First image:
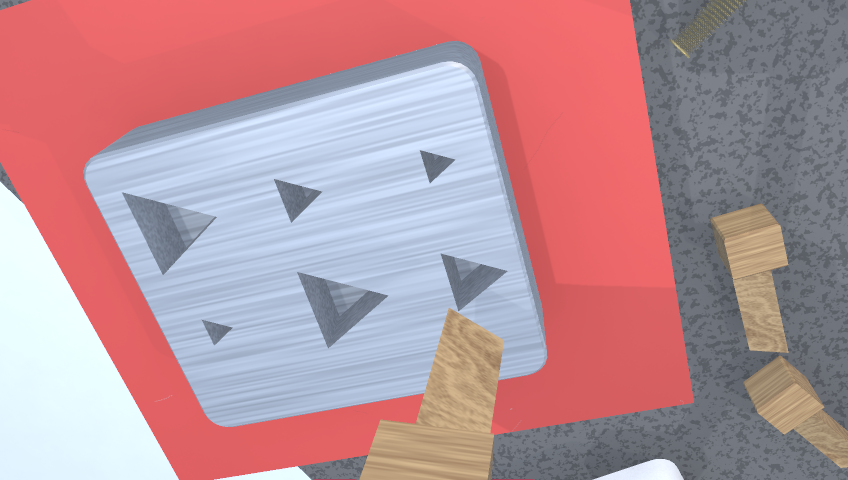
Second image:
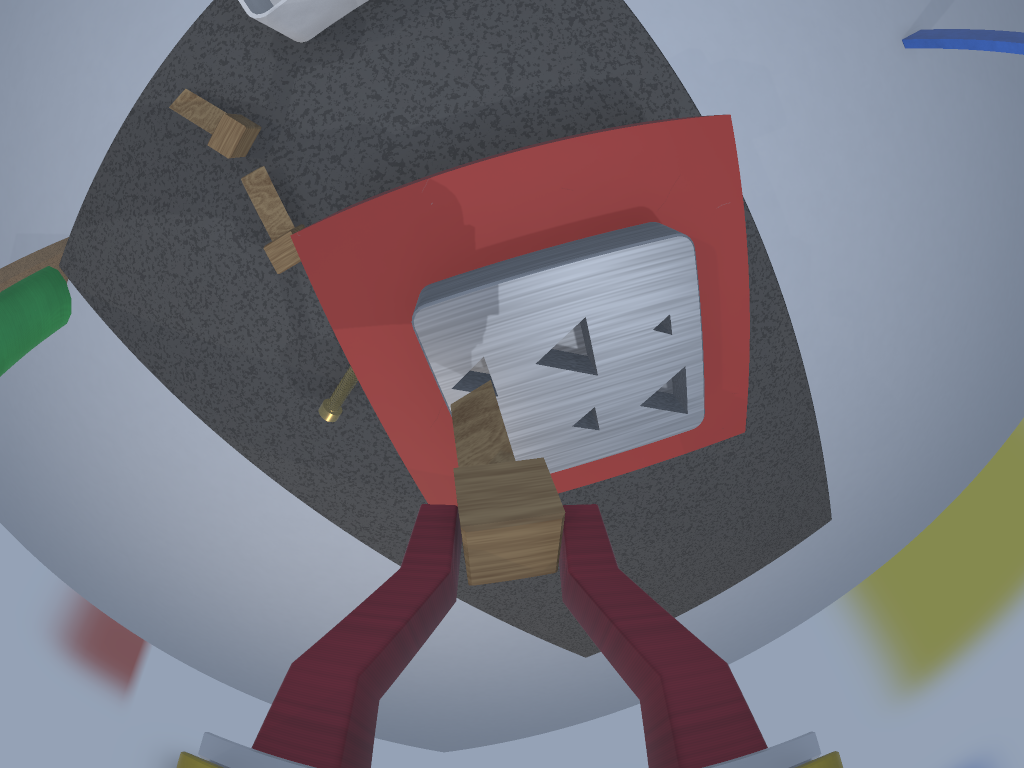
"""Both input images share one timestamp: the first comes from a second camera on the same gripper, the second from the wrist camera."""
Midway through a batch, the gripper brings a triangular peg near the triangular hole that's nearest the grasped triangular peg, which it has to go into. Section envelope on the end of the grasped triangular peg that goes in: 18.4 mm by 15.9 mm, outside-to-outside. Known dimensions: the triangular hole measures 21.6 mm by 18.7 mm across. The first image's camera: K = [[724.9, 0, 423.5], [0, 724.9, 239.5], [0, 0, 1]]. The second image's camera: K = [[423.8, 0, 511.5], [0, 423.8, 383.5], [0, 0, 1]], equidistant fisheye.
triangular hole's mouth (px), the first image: [468, 279]
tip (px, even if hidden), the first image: [467, 334]
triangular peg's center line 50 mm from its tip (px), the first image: [438, 460]
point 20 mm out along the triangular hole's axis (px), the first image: [466, 313]
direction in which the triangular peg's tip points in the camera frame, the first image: [0.18, -0.46, 0.87]
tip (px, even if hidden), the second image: [477, 400]
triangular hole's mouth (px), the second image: [477, 381]
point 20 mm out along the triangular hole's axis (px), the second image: [478, 406]
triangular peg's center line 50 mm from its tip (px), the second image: [498, 489]
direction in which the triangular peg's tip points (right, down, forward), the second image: [-0.19, -0.49, 0.85]
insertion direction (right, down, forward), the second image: [-0.09, -0.51, 0.86]
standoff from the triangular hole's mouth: 23.6 mm
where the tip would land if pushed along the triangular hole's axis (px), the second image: [476, 371]
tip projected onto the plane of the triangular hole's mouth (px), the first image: [469, 292]
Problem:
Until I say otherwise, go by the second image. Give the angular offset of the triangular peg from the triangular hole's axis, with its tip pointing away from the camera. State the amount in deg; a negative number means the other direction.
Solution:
1
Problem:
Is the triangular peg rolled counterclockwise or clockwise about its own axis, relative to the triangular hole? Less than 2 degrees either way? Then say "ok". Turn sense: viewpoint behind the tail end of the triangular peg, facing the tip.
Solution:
clockwise
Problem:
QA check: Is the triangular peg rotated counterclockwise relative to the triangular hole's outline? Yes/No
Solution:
No
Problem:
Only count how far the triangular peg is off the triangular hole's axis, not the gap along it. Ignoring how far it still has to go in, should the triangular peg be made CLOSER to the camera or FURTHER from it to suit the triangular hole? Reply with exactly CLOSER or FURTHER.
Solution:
FURTHER
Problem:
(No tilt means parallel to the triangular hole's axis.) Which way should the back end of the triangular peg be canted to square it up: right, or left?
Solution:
It should be canted left.
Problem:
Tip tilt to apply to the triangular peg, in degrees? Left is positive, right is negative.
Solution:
-6°
